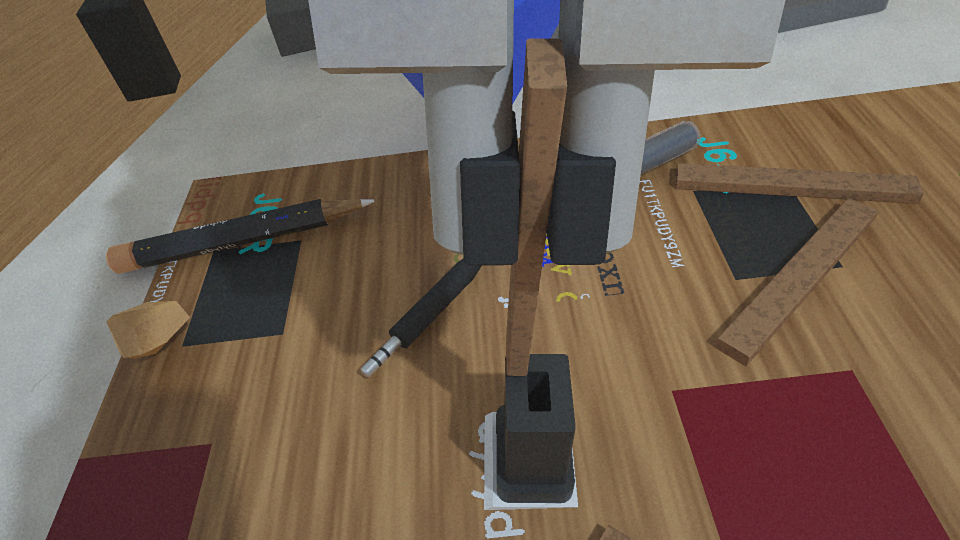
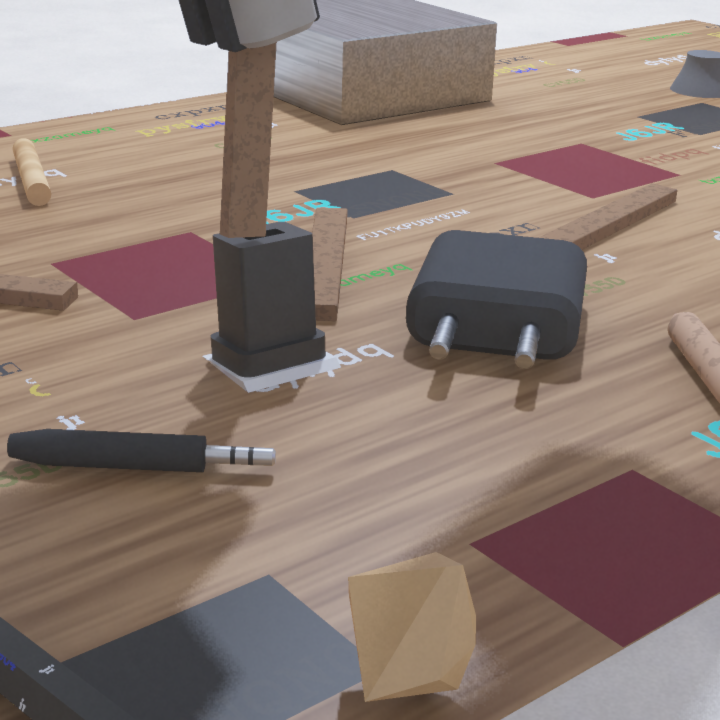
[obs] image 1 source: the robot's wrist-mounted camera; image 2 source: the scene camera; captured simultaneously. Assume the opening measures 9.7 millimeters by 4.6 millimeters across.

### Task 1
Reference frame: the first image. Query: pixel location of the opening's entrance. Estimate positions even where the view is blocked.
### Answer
[538, 391]
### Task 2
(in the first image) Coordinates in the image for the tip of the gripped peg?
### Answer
[516, 355]
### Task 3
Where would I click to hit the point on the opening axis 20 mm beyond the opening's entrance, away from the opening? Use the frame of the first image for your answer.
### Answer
[544, 332]
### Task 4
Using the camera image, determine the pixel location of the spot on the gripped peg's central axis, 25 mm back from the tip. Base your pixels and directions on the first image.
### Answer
[522, 290]
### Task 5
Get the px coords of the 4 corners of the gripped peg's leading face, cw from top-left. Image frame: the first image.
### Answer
[505, 336], [525, 336], [527, 375], [506, 375]
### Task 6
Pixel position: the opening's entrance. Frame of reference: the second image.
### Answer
[262, 234]
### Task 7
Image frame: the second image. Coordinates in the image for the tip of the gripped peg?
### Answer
[242, 235]
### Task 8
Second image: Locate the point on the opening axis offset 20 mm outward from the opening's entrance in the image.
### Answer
[257, 145]
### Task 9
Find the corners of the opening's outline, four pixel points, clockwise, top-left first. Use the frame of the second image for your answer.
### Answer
[238, 235], [275, 228], [286, 232], [248, 240]
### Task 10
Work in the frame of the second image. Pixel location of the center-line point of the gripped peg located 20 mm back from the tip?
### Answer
[247, 142]
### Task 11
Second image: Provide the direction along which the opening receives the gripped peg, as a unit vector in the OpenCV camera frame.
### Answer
[0.02, 0.93, 0.37]
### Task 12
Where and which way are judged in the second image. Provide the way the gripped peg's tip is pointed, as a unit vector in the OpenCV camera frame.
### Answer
[-0.08, 0.96, 0.28]
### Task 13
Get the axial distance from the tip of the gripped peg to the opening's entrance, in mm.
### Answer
2
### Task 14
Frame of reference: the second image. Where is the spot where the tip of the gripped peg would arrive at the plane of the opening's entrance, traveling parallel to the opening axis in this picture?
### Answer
[243, 244]
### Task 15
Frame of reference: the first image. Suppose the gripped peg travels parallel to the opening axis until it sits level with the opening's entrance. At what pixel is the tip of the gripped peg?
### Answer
[516, 361]
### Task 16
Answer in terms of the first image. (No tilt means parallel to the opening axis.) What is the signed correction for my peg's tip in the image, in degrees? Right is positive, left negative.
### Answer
2°
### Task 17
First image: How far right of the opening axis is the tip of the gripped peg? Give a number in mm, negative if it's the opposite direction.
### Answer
-5
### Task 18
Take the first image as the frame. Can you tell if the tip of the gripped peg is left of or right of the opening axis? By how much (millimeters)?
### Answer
5 mm left
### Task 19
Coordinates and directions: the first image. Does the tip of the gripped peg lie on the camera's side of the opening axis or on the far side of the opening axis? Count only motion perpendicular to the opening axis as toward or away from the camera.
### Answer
far side
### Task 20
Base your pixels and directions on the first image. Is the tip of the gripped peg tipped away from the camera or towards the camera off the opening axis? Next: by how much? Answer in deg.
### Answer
8 degrees away
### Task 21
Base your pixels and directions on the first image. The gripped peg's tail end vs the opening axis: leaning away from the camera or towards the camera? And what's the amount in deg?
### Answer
8 degrees towards
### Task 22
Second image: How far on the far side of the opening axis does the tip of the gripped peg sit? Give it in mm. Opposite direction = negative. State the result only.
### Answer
-7
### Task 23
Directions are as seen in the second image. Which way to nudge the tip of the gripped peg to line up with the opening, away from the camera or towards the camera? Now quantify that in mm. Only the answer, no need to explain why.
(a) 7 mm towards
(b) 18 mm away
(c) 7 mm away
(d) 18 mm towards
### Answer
c
